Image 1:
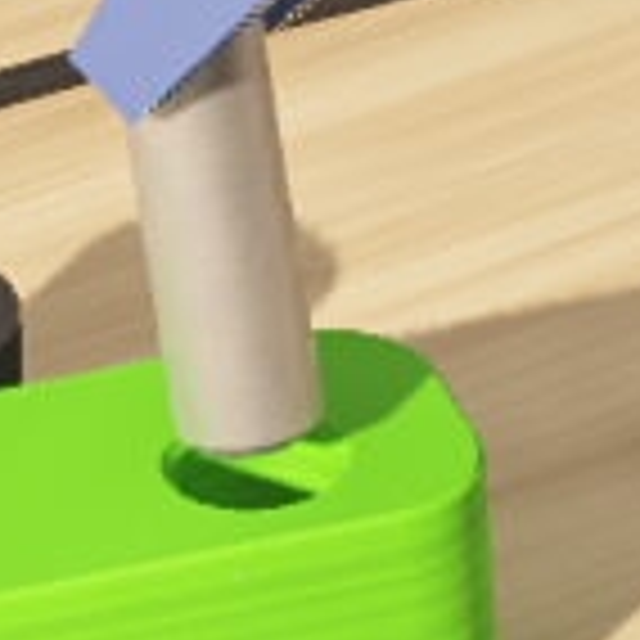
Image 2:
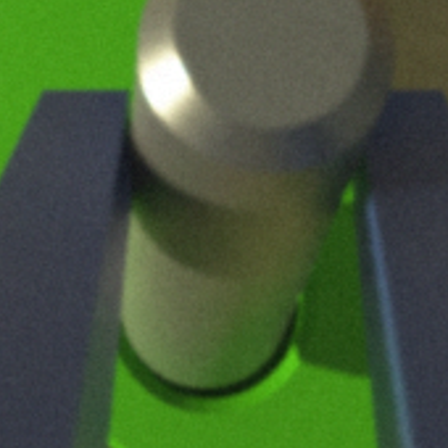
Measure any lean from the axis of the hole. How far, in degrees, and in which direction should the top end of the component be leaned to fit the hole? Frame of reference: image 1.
4° to the right
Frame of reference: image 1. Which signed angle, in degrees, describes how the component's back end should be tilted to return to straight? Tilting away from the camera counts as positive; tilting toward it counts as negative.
-9°
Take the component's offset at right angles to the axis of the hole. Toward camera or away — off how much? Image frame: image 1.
0.8 mm toward the camera.
